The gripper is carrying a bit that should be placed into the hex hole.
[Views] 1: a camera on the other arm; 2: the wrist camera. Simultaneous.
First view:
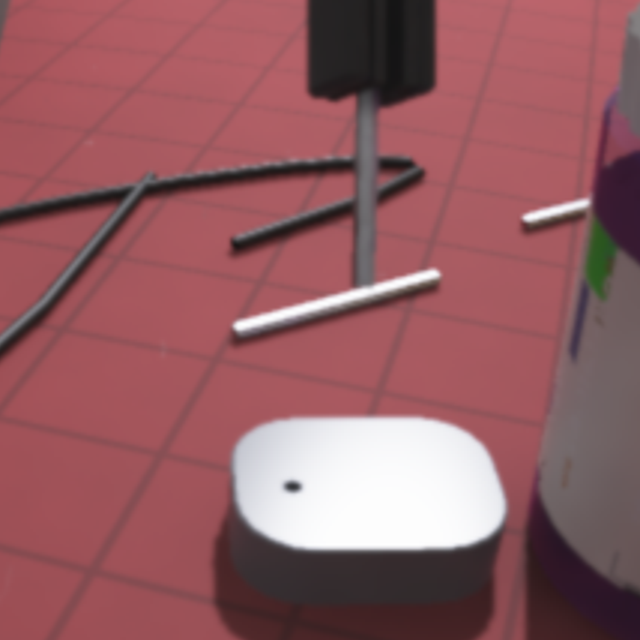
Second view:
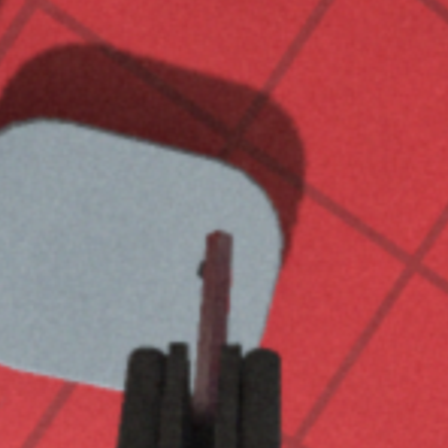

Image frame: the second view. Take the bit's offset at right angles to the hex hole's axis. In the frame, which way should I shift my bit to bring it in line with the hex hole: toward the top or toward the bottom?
bottom
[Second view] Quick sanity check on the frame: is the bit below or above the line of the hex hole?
Above
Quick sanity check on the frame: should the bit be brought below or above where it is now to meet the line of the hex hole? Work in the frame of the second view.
Below
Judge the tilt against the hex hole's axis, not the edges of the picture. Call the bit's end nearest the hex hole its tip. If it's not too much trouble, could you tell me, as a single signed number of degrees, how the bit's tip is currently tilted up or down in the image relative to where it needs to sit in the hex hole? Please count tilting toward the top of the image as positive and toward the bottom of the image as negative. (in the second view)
+31°
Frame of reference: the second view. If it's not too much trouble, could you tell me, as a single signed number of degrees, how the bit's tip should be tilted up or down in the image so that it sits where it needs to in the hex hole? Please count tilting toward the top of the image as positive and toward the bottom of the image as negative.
-31°
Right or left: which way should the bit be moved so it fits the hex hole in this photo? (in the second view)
right
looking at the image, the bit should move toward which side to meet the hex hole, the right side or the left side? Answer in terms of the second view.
the right side
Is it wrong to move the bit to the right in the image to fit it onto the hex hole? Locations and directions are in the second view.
No
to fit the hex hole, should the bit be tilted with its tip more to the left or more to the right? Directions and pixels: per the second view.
left
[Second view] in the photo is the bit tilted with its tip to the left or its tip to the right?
right
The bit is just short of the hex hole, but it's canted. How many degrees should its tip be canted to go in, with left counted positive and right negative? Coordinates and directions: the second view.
+11°
